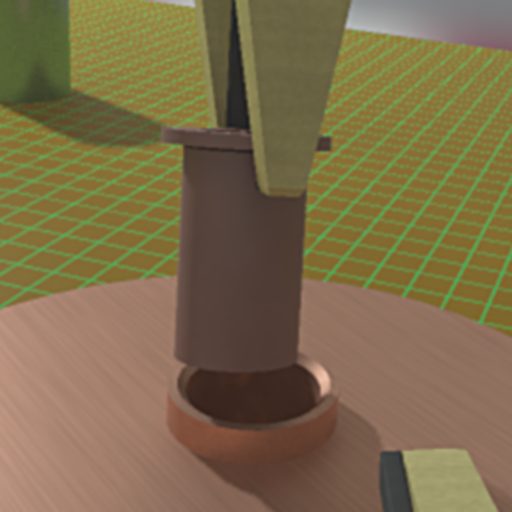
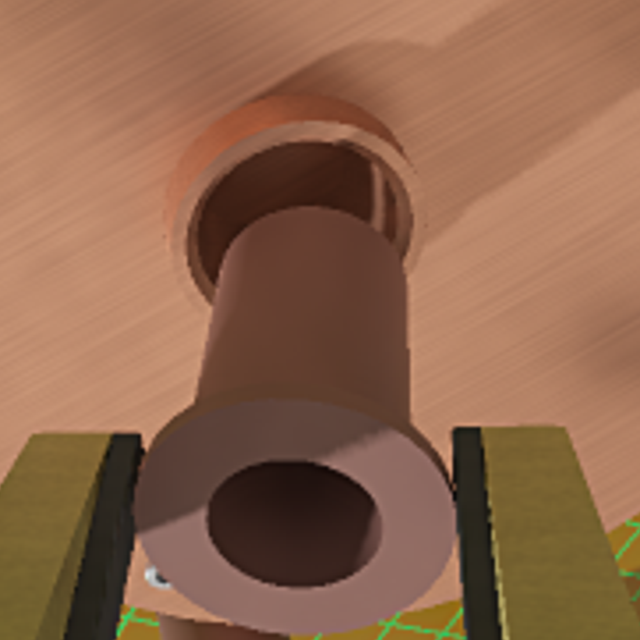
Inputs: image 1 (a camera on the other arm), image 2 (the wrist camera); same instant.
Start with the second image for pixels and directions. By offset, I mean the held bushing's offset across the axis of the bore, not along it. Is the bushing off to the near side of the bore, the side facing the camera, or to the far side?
far

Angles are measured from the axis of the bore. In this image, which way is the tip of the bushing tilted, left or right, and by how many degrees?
Right, 13.9 degrees

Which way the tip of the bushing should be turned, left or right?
It should be turned to the left.

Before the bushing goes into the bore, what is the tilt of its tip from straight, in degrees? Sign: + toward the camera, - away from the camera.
-7.1°

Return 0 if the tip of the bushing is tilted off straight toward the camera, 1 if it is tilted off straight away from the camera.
1

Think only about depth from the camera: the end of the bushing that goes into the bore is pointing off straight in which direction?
Away from the camera
